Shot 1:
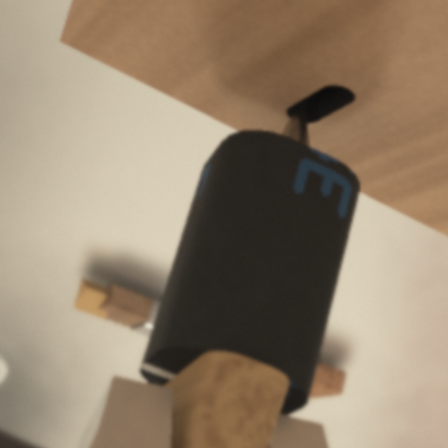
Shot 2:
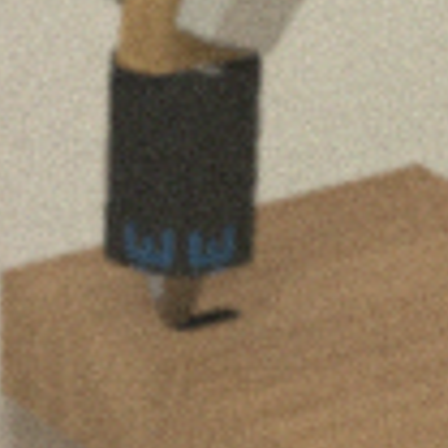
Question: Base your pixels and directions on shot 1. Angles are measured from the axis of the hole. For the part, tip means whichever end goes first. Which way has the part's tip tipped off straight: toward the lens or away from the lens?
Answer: Away from the lens, by 7°.

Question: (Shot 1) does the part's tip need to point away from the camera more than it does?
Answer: no

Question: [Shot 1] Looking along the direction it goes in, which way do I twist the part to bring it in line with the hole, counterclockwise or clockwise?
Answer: Twist it 11° clockwise.

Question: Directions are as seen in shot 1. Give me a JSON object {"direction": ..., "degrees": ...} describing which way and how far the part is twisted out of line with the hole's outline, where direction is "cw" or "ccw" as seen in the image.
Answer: {"direction": "ccw", "degrees": 11}

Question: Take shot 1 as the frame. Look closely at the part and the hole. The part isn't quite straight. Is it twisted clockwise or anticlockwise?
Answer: anticlockwise

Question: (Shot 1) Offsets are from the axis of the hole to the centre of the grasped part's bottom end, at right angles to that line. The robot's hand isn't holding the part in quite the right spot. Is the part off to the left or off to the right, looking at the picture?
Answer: It's off to the left.

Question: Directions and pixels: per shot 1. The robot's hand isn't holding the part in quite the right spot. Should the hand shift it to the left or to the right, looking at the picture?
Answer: It should shift it to the right.

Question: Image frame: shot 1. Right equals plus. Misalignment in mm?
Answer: -2.1 mm

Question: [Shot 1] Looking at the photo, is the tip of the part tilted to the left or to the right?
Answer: To the right.

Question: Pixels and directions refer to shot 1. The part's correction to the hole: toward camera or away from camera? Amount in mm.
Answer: Toward camera, 3.3 mm.

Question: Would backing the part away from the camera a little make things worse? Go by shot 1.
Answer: Yes
